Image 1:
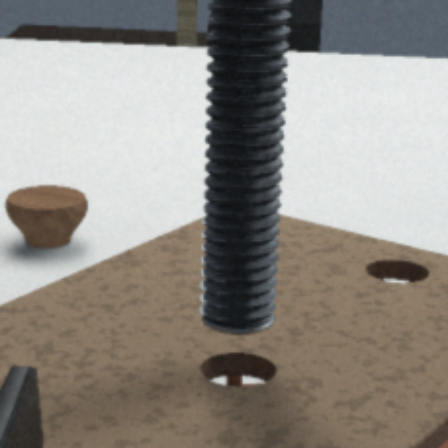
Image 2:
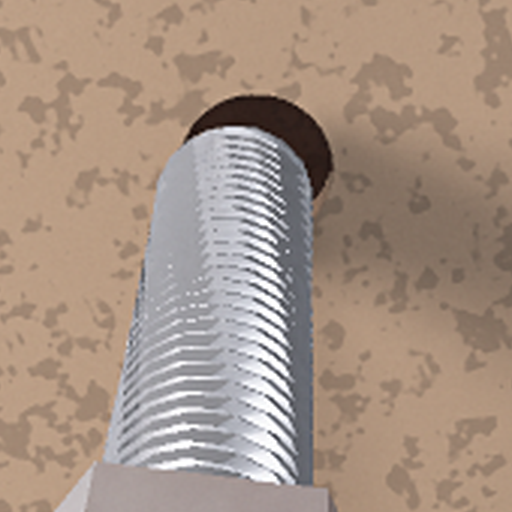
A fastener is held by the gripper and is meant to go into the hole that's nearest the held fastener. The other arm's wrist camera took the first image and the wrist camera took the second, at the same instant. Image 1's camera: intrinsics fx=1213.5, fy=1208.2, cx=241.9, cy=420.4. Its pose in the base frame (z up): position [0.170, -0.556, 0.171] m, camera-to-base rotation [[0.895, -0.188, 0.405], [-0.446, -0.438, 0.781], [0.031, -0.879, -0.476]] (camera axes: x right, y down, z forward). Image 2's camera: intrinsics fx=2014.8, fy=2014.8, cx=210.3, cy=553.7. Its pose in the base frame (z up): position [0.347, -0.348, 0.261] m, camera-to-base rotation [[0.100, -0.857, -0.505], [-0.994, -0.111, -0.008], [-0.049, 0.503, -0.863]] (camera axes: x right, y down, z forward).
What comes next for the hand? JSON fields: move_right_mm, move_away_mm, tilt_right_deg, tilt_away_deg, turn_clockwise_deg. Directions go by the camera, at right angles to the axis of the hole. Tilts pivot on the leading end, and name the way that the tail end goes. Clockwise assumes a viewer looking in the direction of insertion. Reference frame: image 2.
{"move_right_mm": 1.9, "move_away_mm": 0.4, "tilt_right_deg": 0, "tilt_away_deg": 0, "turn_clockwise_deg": 0}

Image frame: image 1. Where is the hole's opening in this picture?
(238, 368)

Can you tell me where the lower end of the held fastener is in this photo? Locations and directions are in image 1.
(237, 320)

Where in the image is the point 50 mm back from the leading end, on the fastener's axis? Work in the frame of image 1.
(246, 79)

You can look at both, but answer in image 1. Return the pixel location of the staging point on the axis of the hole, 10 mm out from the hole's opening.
(239, 325)

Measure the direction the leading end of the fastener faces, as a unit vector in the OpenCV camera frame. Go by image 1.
[-0.04, 0.88, 0.48]

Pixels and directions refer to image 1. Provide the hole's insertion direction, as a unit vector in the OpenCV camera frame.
[-0.03, 0.88, 0.48]

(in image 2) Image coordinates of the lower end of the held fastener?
(234, 199)

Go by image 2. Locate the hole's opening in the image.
(255, 170)

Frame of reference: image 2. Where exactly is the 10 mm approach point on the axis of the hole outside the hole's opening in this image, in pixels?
(252, 203)

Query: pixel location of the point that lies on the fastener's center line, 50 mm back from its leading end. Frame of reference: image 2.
(212, 419)

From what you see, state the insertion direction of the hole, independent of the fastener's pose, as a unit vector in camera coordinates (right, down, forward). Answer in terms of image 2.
[0.05, -0.50, 0.86]

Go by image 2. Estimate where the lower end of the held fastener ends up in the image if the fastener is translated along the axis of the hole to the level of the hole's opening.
(238, 164)

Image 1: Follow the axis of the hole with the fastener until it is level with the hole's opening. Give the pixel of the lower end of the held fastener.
(236, 365)
